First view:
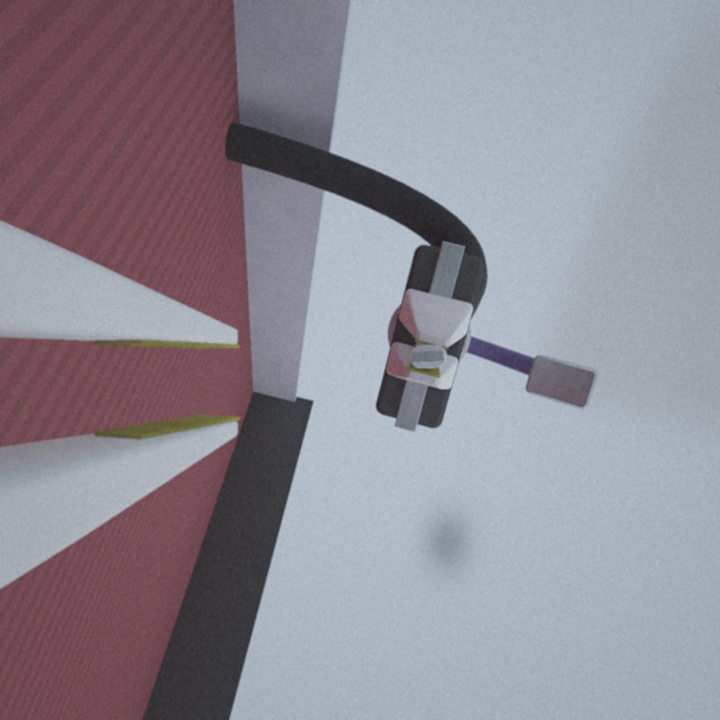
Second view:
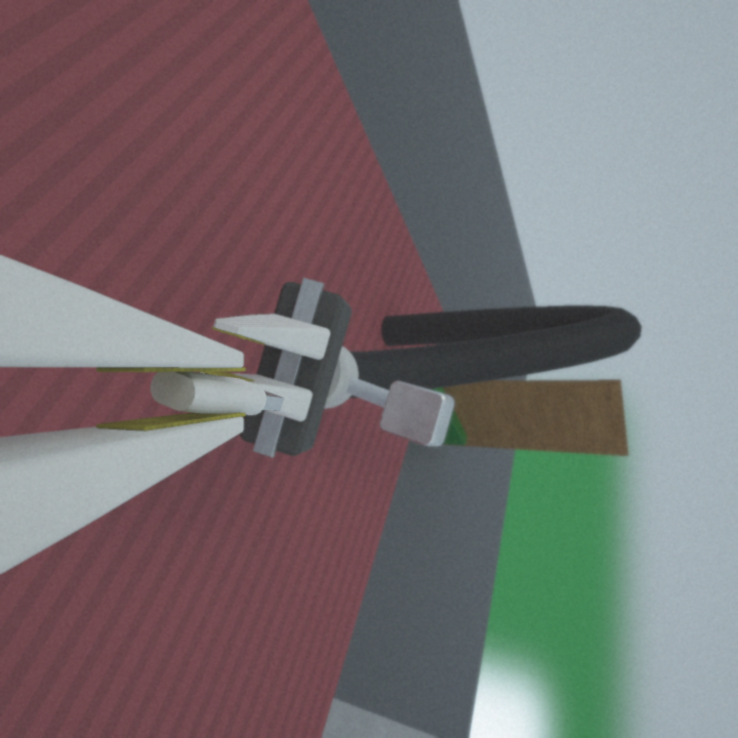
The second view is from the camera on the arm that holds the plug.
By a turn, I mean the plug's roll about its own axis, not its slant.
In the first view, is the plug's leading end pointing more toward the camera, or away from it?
Toward
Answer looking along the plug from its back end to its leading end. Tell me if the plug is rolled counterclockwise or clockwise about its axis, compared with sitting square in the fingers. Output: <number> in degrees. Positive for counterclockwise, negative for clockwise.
-17
